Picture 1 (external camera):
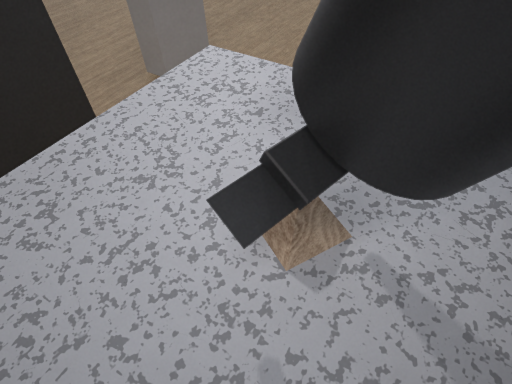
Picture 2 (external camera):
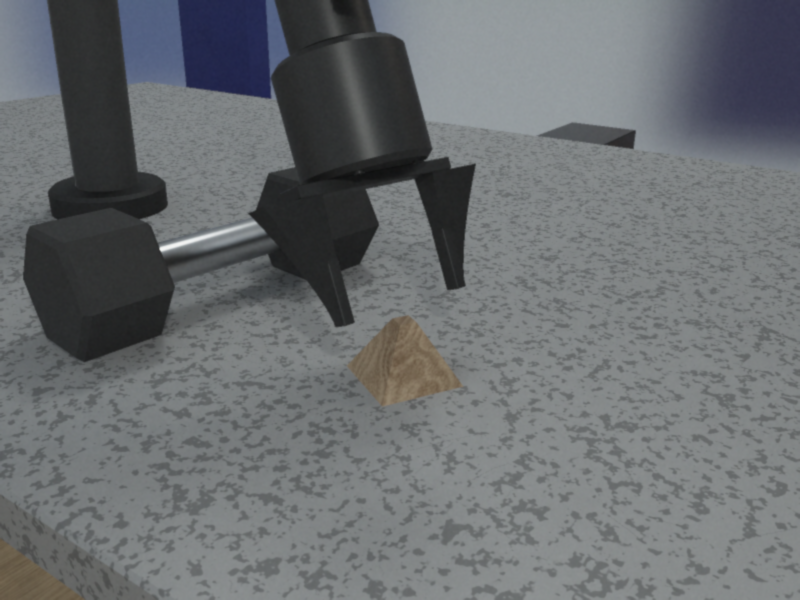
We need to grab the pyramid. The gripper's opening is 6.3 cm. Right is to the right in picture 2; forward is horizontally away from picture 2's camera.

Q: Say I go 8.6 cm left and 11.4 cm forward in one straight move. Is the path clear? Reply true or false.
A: false
